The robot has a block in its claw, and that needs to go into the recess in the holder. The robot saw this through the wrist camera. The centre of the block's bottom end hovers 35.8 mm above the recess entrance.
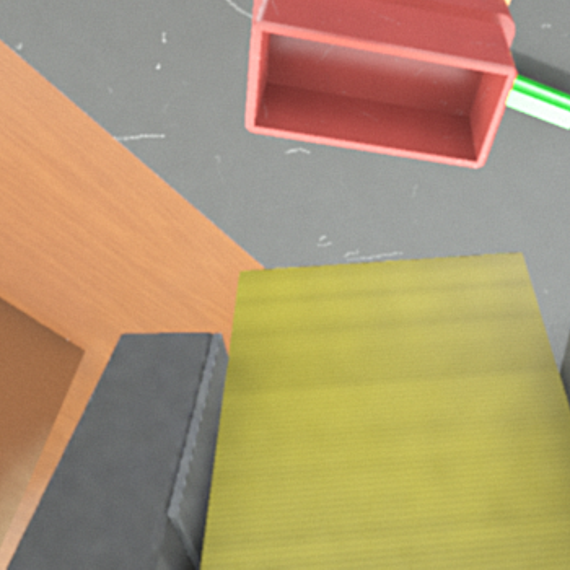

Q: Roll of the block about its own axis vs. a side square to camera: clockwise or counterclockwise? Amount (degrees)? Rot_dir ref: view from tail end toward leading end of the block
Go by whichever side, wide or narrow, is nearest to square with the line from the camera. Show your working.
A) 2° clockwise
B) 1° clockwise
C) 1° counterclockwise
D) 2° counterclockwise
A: Across its leading end, its midline runs from (255, 299) to (508, 281)
Square to the camera, that would run from (256, 301) to (508, 278)
So it's rolled about 2° clockwise
Answer: A
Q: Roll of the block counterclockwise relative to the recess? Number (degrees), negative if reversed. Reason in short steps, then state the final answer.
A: Across its leading end, its midline runs from (255, 299) to (508, 281)
Matched to the recess, that would run from (254, 281) to (502, 298)
So it's rolled about 12° counterclockwise
Answer: 12
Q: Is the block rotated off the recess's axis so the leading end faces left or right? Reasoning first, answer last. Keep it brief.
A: Leading end at (383, 290)
30 mm back along its center line: (404, 538)
If it were straight, that would be at (381, 534)
The difference has a component of 22.7 px right
At about 10.62 px/mm, that's 22.7 / 10.62 = 2.1 mm
Its tail end leans asin(2.1 / 30) = 4° that way, so its leading end points left
Answer: left
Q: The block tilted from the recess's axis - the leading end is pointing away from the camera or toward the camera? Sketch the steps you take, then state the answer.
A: If it were straight, the block would be seen about 49° from end-on
It's seen about 51° from end-on
Its tail end leans 51 - 49 = 2° away from the camera, so its leading end points toward the camera
Answer: toward
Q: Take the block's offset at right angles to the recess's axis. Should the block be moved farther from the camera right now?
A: No
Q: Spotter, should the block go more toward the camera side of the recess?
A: Yes
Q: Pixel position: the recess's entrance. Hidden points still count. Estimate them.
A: (377, 101)
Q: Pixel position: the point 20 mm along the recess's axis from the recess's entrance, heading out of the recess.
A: (376, 177)
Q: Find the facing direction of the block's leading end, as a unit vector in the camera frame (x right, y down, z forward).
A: [-0.08, -0.65, 0.75]
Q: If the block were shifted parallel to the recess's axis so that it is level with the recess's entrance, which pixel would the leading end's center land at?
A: (384, 132)
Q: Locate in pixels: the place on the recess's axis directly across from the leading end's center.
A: (374, 256)
